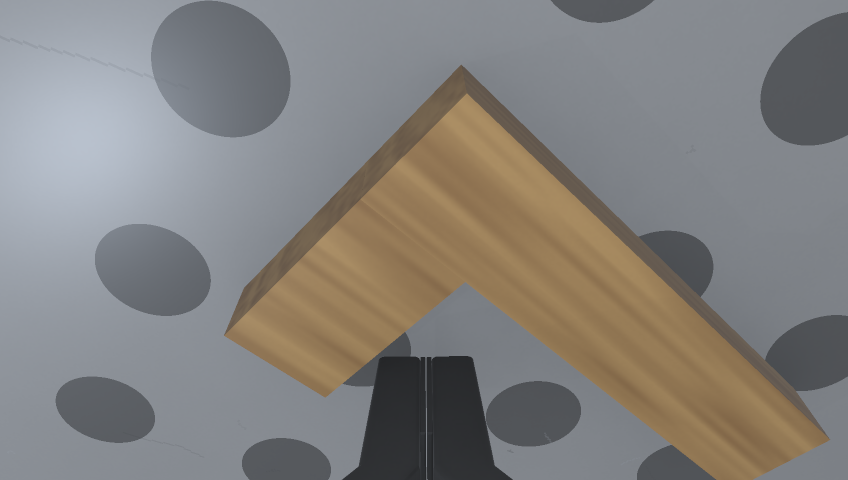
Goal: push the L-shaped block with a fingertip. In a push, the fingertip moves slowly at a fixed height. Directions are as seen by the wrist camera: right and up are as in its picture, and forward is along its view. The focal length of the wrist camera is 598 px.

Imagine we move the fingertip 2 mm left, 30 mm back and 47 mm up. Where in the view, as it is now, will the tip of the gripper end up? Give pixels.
[417, 167]

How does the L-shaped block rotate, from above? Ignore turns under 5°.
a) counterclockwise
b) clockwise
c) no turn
b

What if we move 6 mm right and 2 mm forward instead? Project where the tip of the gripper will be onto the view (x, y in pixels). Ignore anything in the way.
[453, 391]

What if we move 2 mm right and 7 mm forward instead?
[434, 386]

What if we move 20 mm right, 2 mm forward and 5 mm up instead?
[515, 371]
